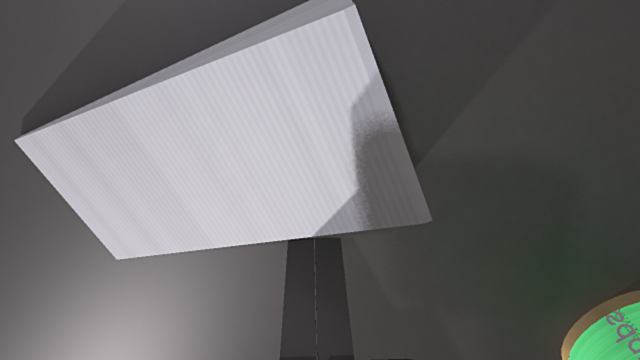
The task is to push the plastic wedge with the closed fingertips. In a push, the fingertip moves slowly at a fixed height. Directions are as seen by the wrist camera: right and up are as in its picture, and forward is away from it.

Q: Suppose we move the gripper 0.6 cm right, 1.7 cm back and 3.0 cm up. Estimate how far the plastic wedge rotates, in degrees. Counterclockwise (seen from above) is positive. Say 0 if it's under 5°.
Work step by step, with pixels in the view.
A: The push goes from (314, 261) to (335, 158).
In the view, it goes mostly up.
The center of mass is at (250, 141).
The push's line passes right of the center of mass.
Pushing up, right of the center of mass, turns it counterclockwise.
Answer: 22
